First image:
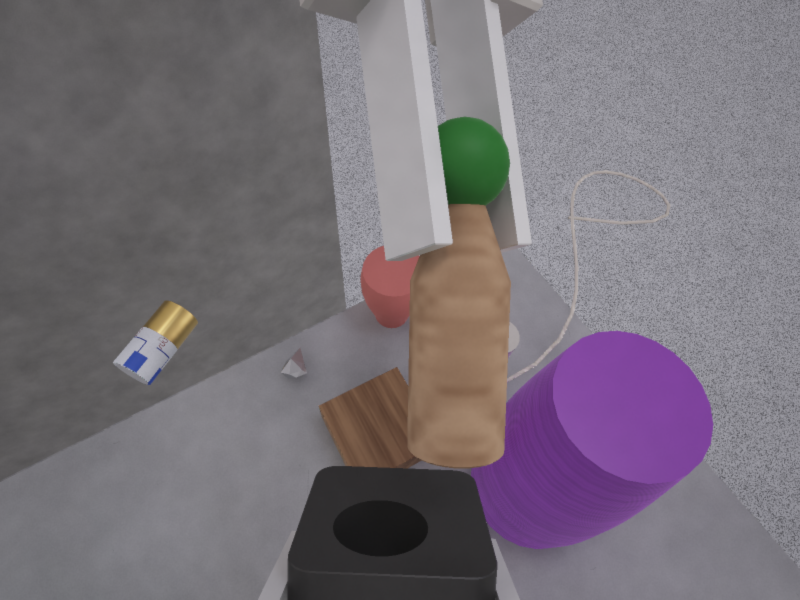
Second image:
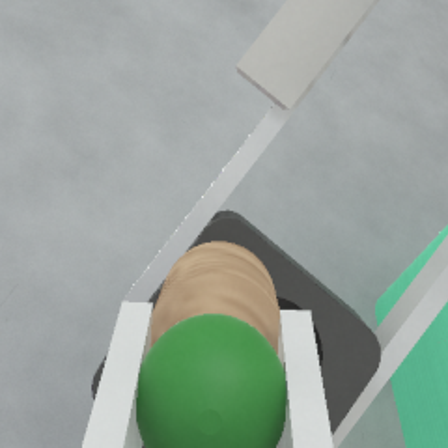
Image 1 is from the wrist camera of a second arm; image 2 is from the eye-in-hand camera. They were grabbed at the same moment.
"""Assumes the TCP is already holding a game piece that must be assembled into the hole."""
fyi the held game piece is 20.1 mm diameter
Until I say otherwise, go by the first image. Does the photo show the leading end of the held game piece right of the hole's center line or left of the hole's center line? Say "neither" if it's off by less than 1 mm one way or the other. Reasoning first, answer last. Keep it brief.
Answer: Leading end at (455, 448), hole at (380, 525)
Gap along the axis ≈ 20.5 mm
Pushed straight in, it lands at (450, 538)
Its miss has a component of 69.9 px right
Scale that way ≈ 4.59 px/mm
Offset = 69.9 / 4.59 = 15.2 mm
So: Right
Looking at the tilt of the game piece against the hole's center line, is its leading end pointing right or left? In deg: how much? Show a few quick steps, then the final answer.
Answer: Leading end at (455, 448)
50 mm back along its center line: (462, 205)
If it were straight, that would be at (468, 205)
The difference has a component of 6.1 px left
At about 5.14 px/mm, that's 6.1 / 5.14 = 1.2 mm
Its rear end leans asin(1.2 / 50) = 1° that way, so its leading end points right
So: Right, 1 degree
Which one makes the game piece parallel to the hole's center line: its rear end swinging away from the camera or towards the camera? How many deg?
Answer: Towards, 2 degrees
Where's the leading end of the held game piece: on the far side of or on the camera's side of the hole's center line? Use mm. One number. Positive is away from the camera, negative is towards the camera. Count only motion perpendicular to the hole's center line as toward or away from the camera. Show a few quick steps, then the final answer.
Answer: Leading end at (455, 448), hole at (380, 525)
Gap along the axis ≈ 20.5 mm
Pushed straight in, it lands at (450, 538)
Its miss has a component of 8.1 px towards the camera
Scale that way ≈ 2.74 px/mm
Offset = 8.1 / 2.74 = 3.0 mm
So: -3.0
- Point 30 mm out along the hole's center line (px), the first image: (385, 396)
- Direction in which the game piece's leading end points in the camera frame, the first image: [-0.01, 0.99, 0.11]
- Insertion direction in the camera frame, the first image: [-0.04, 0.99, 0.15]
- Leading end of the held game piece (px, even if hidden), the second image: (218, 301)
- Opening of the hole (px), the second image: (268, 354)
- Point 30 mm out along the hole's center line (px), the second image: (276, 391)
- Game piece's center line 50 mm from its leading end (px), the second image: (212, 379)
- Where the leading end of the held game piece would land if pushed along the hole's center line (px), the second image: (219, 286)
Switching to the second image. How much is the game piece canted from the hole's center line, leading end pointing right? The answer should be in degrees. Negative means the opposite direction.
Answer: 0
